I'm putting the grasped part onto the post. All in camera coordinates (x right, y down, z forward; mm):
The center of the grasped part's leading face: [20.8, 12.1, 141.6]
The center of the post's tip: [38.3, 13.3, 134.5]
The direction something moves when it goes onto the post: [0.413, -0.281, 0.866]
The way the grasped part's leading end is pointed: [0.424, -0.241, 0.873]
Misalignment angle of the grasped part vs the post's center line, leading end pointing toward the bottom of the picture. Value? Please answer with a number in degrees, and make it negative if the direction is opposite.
2

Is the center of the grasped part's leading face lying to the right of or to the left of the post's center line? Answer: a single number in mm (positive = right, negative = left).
-18.9

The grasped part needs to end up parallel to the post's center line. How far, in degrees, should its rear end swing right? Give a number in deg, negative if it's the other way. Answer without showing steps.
1
